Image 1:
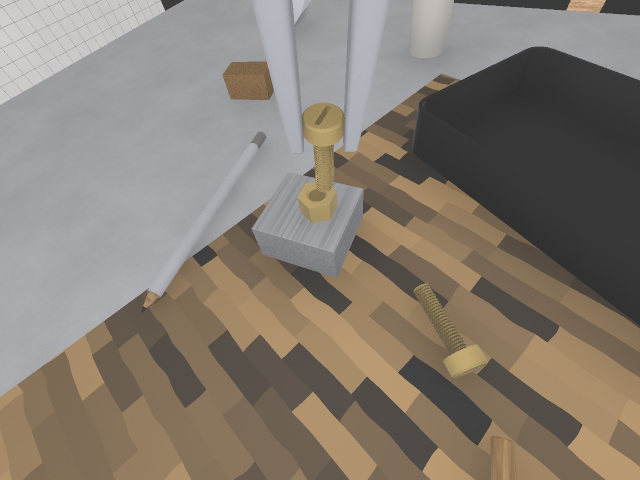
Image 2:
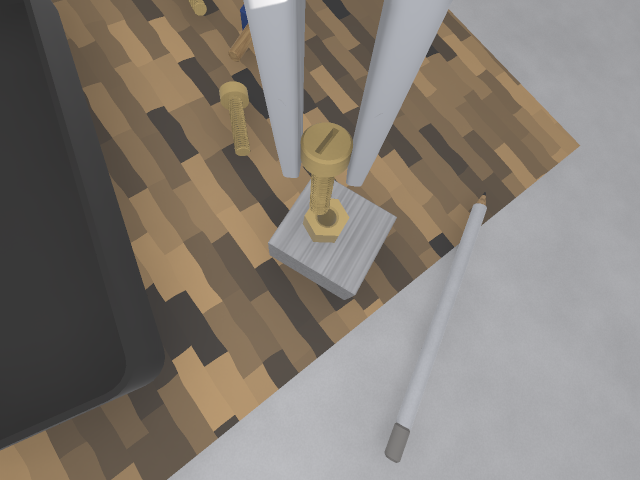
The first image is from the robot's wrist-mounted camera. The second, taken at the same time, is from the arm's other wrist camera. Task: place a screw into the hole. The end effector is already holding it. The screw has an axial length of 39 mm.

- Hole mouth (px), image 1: [316, 193]
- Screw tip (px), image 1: [324, 185]
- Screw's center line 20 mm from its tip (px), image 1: [323, 154]
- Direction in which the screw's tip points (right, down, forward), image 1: [0.02, 0.49, 0.87]
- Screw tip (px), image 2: [319, 206]
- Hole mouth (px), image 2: [327, 216]
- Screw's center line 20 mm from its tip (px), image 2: [322, 178]
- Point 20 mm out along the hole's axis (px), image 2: [335, 197]
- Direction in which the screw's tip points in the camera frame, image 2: [-0.06, 0.39, 0.92]
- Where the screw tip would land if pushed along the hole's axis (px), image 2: [317, 212]
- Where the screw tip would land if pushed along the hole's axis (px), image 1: [325, 195]

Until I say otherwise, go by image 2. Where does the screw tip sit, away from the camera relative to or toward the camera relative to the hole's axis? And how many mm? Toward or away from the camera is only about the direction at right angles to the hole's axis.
0 mm

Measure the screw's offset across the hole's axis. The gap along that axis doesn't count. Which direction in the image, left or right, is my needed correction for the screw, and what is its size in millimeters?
Right, 4 mm

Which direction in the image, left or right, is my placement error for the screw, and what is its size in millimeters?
Left, 4 mm

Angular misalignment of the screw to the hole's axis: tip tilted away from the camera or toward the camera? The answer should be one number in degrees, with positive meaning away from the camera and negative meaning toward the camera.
-5

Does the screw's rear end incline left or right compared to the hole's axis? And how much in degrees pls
Left, 6°

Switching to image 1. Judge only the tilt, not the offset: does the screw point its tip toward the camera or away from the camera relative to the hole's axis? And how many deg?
Away, 7°

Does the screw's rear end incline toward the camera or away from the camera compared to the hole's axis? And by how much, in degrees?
Toward, 7°
